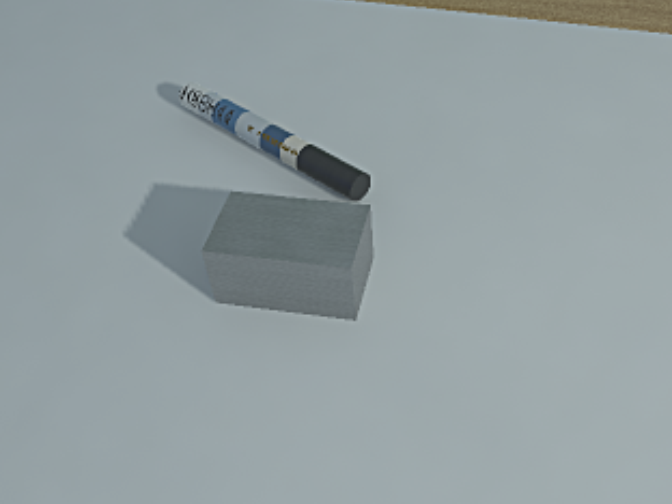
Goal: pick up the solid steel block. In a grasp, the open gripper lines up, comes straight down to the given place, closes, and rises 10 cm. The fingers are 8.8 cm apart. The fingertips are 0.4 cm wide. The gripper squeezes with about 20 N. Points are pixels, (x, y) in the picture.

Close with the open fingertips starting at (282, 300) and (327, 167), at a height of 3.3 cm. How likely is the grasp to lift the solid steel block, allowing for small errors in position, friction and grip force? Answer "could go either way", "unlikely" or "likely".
could go either way
